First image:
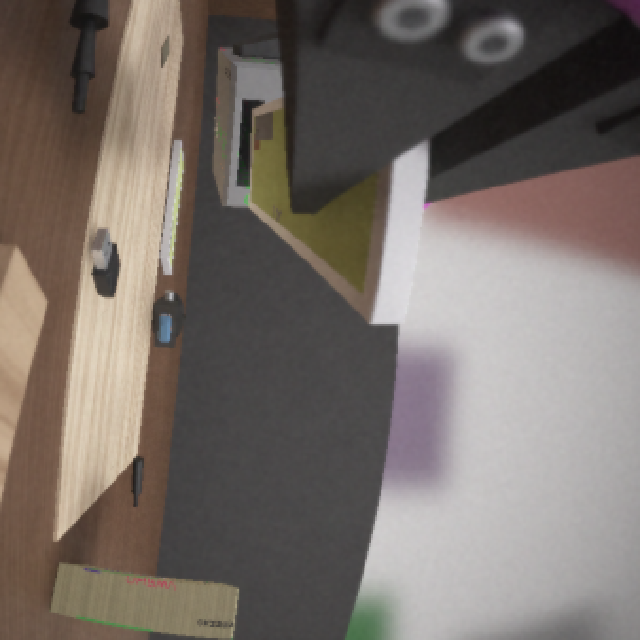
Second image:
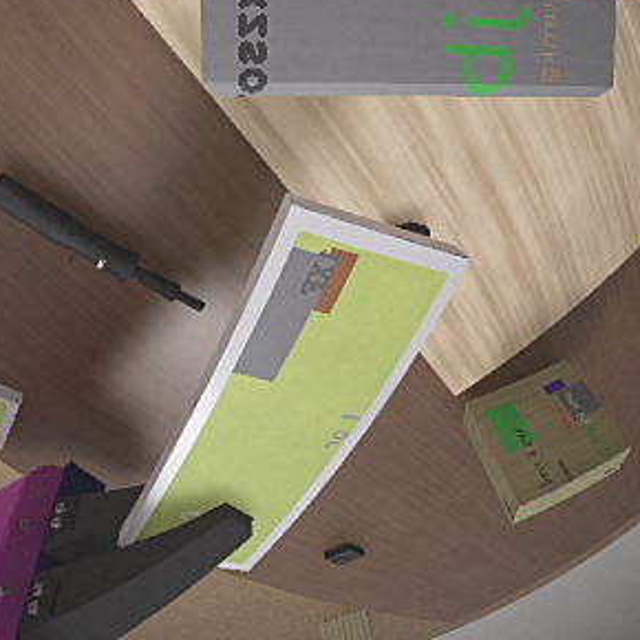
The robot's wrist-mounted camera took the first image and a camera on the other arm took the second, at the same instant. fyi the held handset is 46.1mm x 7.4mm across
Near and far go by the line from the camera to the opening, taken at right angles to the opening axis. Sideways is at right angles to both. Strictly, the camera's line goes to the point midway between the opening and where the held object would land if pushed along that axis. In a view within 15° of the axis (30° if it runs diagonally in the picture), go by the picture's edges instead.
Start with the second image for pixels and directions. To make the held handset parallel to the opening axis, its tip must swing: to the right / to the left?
left

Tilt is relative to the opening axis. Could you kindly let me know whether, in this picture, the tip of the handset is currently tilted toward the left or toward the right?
The tip is tilted toward the right.
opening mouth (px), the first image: (249, 145)
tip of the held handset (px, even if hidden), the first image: (258, 159)
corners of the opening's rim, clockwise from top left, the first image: (242, 100), (263, 101), (254, 187), (235, 186)
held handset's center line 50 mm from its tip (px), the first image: (285, 165)
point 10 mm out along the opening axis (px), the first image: (253, 152)
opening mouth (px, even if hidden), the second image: (416, 87)
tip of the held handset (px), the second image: (384, 227)
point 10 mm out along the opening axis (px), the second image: (414, 135)
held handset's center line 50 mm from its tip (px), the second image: (292, 397)
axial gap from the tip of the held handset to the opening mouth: 31 mm
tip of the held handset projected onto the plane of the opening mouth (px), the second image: (394, 86)
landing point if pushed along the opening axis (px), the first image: (246, 137)

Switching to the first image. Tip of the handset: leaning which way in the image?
Left
